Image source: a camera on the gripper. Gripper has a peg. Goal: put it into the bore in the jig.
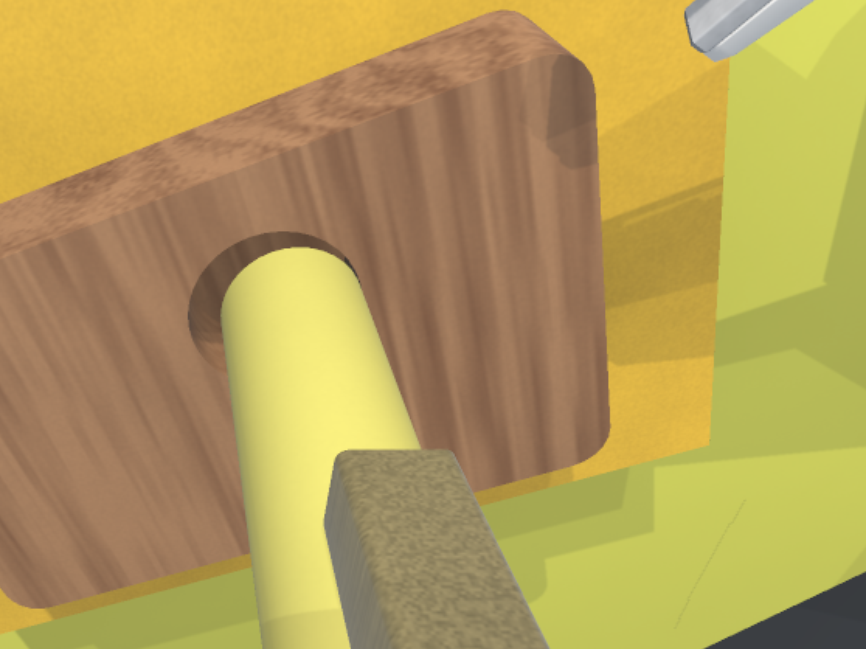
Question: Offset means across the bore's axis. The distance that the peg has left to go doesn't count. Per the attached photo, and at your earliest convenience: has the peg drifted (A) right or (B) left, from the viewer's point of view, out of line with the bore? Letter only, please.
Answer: A

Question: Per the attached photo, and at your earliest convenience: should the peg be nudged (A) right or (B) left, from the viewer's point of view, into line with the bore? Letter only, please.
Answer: B

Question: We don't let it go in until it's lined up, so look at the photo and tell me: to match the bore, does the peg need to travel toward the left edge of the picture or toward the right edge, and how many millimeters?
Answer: Toward the left edge, 2.3 mm
